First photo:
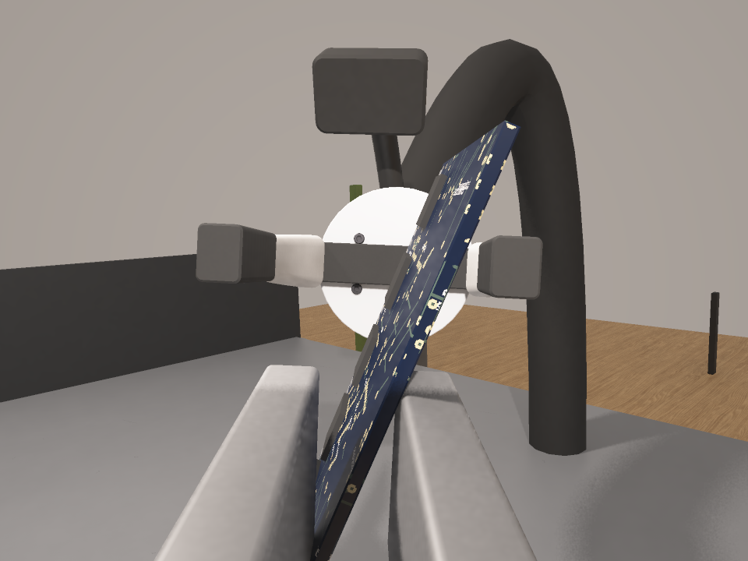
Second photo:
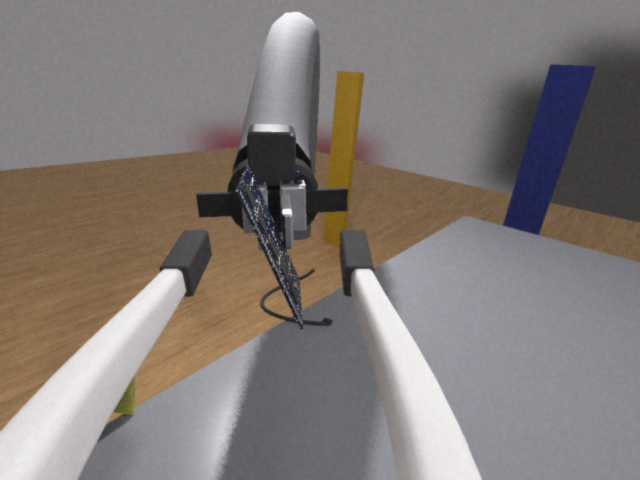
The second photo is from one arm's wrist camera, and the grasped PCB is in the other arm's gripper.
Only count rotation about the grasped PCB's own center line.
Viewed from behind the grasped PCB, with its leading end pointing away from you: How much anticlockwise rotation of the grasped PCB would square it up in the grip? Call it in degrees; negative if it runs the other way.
20
